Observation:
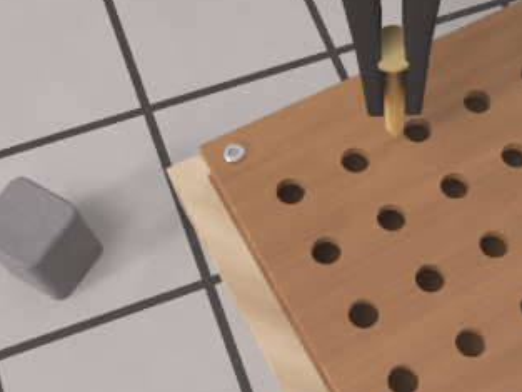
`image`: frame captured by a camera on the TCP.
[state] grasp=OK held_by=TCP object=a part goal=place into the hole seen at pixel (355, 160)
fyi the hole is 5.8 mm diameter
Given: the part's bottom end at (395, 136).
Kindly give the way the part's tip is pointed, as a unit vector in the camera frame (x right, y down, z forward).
[0.01, 0.23, 0.97]
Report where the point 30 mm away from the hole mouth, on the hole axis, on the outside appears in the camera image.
(356, 69)
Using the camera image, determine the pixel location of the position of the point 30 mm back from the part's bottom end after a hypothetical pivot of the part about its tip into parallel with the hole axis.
(404, 43)
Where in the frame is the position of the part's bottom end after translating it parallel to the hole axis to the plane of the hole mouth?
(395, 137)
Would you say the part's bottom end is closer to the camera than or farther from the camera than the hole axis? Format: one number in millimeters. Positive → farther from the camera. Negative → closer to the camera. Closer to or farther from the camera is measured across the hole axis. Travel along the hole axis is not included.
5.9
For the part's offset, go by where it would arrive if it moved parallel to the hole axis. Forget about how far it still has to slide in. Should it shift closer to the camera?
Yes
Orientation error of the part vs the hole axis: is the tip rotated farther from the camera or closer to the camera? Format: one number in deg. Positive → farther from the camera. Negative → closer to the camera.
8
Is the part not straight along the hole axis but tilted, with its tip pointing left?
no
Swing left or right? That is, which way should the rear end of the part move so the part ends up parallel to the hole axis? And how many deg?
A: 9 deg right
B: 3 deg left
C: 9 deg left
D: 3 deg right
D
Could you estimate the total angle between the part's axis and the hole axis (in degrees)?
9 deg
